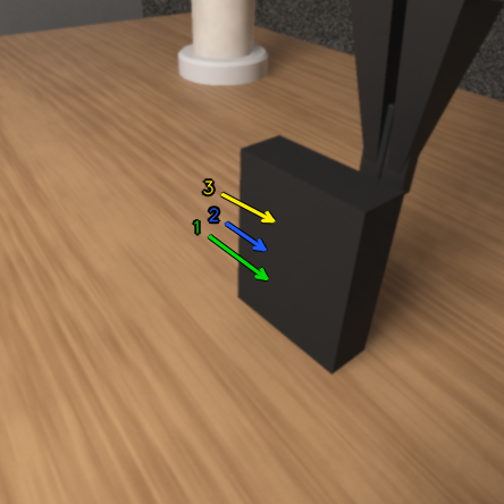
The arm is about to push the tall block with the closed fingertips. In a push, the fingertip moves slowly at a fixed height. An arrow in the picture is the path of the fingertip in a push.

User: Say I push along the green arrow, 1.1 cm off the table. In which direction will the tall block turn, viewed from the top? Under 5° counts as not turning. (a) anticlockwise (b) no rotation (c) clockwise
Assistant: b
